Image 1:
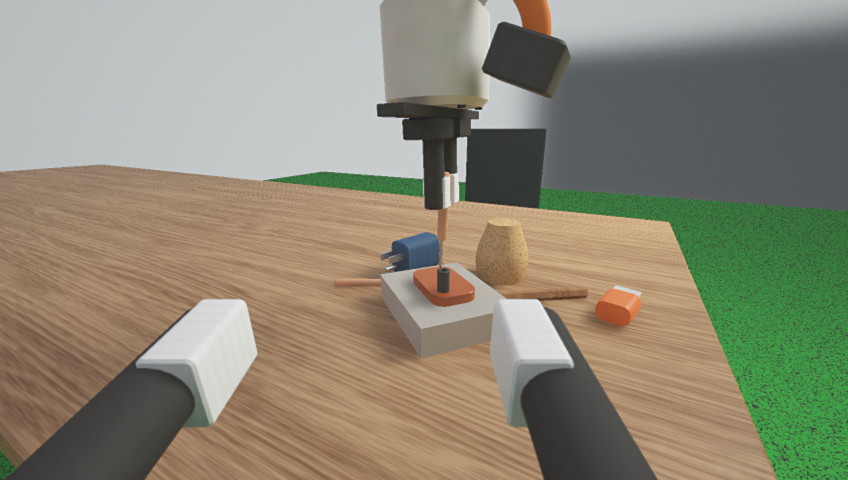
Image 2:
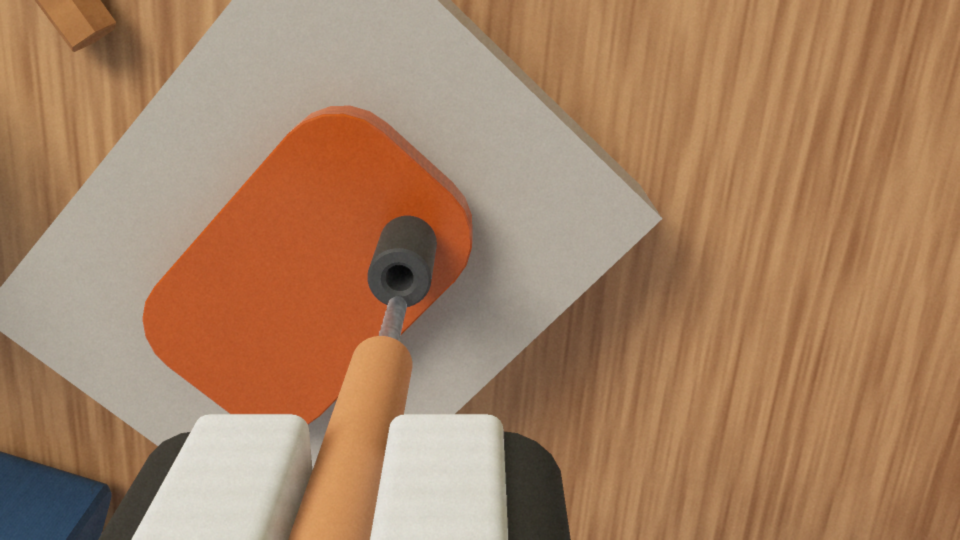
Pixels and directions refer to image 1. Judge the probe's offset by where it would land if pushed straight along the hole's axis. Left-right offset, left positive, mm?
2.3 mm
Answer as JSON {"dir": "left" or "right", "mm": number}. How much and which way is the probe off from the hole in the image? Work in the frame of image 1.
{"dir": "left", "mm": 2.3}
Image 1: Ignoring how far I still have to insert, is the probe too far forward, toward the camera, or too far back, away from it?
It's too far back.
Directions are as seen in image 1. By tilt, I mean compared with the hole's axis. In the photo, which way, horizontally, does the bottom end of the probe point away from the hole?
Left
